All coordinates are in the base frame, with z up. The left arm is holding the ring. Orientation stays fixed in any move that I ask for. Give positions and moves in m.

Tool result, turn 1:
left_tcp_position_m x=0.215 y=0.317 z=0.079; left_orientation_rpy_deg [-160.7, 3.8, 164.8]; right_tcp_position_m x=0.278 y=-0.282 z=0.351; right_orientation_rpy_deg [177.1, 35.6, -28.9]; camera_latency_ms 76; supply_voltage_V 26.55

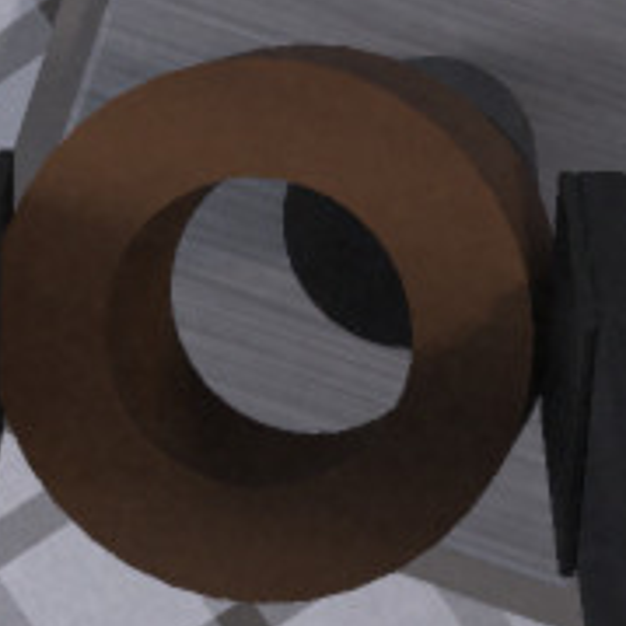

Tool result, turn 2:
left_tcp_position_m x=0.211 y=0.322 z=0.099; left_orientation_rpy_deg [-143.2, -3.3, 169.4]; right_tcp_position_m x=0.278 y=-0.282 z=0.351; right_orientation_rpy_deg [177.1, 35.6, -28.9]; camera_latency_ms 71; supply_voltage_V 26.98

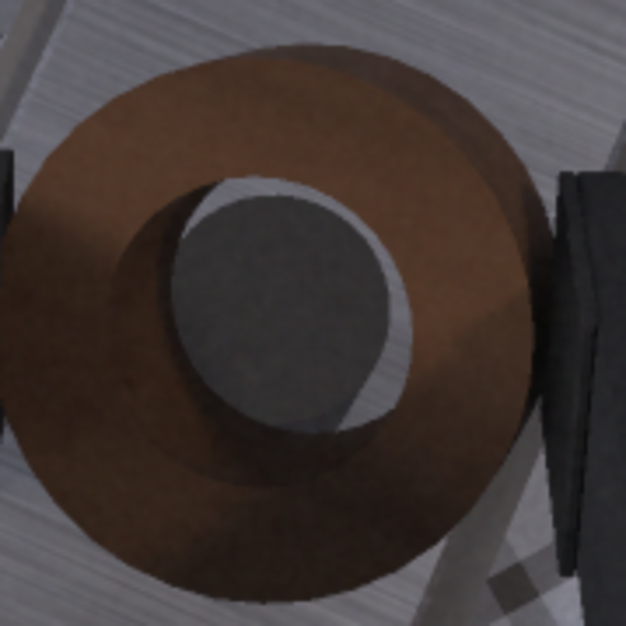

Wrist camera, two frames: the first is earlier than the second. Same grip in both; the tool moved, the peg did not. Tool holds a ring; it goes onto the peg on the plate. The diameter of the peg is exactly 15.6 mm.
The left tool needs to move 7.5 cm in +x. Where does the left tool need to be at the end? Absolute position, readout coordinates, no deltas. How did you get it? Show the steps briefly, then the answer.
Now at x=0.211 y=0.322 z=0.099
Move by x=0.075 y=0.000 z=0.000
x: 0.211 + 0.075 = 0.286
y: 0.322 + 0.000 = 0.322
z: 0.099 + 0.000 = 0.099
Answer: x=0.286 y=0.322 z=0.099
